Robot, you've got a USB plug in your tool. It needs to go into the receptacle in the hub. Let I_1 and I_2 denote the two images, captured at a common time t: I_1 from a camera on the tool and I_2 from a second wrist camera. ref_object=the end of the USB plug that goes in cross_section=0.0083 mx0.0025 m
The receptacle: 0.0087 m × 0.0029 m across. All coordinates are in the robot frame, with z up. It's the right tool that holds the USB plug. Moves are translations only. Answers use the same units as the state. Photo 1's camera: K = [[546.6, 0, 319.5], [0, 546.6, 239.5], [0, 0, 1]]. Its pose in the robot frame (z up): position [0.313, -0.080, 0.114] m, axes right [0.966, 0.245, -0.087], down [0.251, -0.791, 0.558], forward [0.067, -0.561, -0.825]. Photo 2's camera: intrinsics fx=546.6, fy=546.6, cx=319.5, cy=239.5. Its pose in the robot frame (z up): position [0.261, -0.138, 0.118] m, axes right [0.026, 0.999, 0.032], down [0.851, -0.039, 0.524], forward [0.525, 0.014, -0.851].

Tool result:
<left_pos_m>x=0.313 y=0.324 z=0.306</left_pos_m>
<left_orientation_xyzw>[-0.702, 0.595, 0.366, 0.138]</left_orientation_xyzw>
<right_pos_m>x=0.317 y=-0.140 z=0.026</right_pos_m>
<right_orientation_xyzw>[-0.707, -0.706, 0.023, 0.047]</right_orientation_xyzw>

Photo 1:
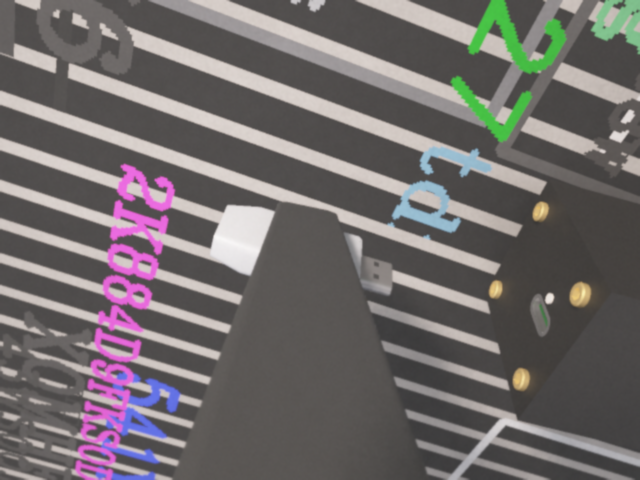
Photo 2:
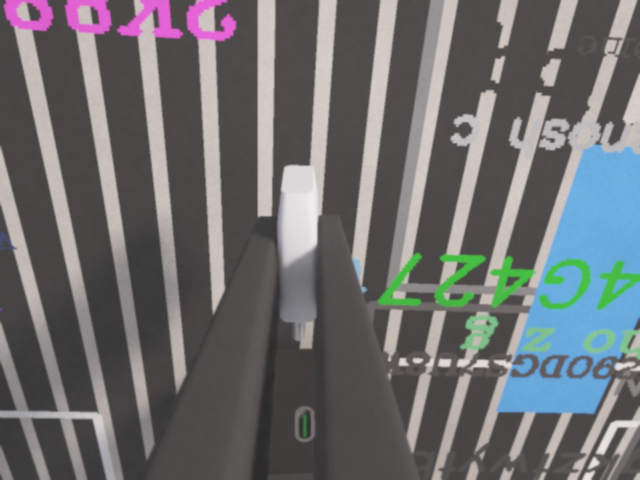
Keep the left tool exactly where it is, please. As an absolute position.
x=0.313 y=0.324 z=0.306
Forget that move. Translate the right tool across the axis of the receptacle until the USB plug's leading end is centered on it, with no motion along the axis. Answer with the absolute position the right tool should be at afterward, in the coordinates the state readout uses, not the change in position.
x=0.317 y=-0.140 z=0.025
